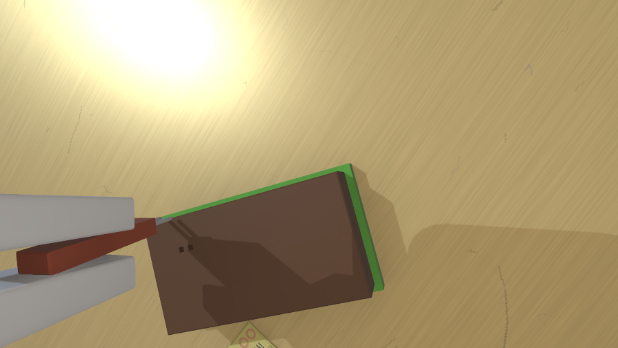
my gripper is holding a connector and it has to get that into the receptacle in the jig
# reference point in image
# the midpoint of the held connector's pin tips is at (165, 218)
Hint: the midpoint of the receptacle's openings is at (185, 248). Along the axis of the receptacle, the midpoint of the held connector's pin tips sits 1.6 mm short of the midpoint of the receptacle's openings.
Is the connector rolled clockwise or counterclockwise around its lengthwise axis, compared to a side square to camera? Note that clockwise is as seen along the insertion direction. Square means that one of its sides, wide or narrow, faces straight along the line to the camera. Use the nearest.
Clockwise
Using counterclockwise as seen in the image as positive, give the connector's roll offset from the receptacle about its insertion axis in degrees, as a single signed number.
-13.5
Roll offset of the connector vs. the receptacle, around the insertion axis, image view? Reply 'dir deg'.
cw 13.5
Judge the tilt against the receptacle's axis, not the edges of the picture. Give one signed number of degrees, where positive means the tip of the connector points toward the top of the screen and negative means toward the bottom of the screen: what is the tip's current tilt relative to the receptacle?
6.1
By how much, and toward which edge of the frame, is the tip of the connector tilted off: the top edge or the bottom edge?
6.1° toward the top edge
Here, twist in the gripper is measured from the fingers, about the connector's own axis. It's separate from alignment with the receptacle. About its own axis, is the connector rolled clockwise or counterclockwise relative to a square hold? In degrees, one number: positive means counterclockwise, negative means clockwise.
0.1
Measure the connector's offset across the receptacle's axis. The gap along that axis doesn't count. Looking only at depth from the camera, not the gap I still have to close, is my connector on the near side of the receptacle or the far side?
It's on the far side.
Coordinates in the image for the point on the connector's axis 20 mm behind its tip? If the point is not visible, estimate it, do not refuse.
(99, 241)
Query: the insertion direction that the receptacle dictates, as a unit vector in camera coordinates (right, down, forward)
[0.25, 0.01, 0.97]
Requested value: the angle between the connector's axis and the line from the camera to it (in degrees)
35.8
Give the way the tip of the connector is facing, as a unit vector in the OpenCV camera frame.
[0.19, -0.08, 0.98]
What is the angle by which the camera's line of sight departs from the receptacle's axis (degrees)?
35.7
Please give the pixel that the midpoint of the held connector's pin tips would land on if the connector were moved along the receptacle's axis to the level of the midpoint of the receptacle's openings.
(169, 217)
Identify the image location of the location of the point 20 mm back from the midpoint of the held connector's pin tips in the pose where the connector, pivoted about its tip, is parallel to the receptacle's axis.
(93, 230)
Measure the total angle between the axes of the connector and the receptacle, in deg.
6.3
